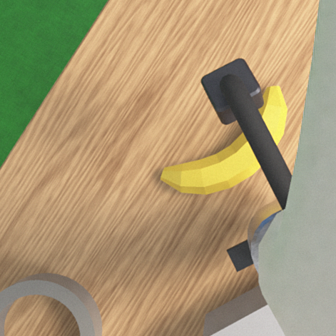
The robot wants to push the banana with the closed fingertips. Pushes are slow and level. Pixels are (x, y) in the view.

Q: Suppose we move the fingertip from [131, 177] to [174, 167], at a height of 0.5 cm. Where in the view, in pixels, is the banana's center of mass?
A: [236, 152]

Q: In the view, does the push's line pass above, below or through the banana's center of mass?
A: Through it

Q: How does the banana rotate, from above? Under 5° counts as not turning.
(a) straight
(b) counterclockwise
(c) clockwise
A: a
